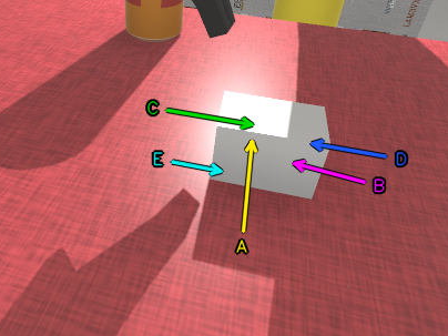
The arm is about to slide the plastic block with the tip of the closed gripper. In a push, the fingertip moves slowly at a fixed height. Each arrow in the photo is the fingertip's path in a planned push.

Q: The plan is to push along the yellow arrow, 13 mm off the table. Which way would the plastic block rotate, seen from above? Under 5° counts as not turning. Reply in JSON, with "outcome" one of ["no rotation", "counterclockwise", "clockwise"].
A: {"outcome": "clockwise"}
